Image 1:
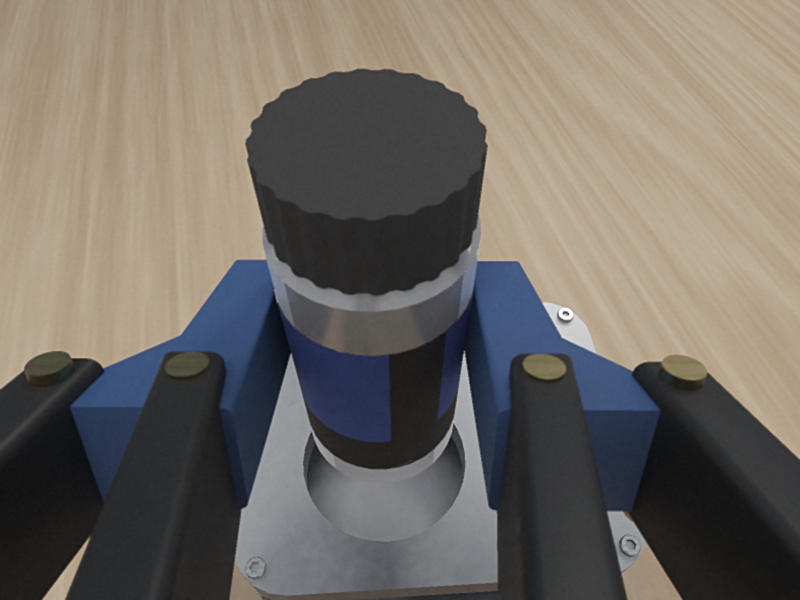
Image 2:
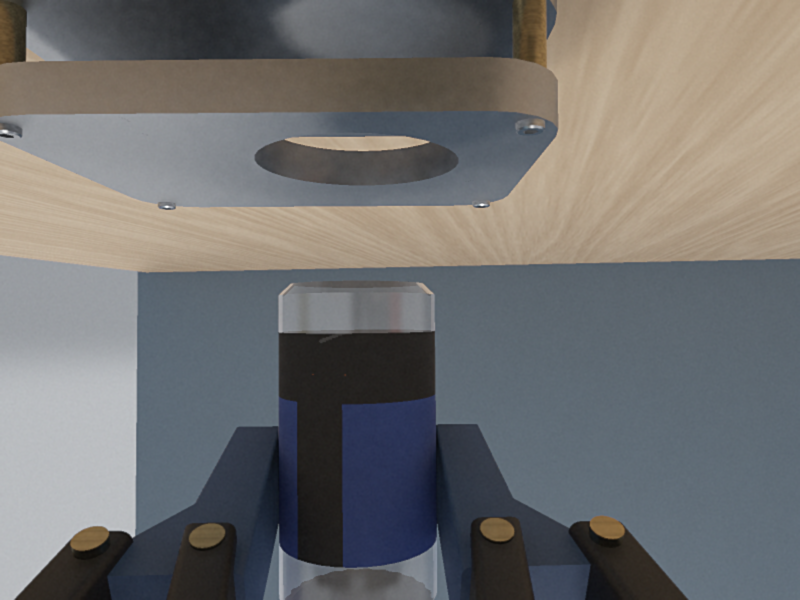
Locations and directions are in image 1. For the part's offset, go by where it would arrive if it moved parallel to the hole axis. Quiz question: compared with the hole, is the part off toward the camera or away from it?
Toward it
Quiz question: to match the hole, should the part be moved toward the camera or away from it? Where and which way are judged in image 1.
Away from it
